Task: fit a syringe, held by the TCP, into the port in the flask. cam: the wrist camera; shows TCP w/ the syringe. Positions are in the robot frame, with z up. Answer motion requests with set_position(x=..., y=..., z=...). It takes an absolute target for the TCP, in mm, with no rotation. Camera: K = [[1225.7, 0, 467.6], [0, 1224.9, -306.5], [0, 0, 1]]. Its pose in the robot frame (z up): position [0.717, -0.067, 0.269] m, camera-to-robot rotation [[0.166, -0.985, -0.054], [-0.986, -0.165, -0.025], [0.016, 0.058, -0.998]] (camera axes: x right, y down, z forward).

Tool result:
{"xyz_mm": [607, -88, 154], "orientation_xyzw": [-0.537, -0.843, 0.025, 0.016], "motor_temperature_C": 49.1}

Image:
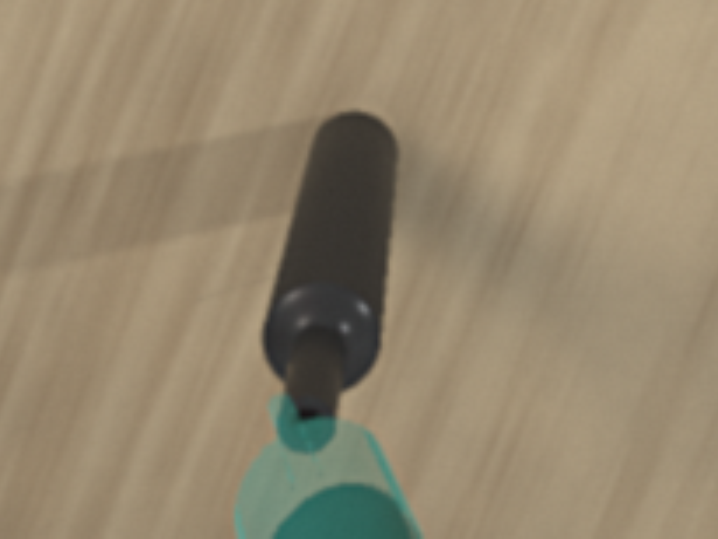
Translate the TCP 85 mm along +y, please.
set_position(x=607, y=-3, z=154)
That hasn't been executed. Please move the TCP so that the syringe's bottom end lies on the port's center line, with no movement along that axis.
set_position(x=602, y=-92, z=154)
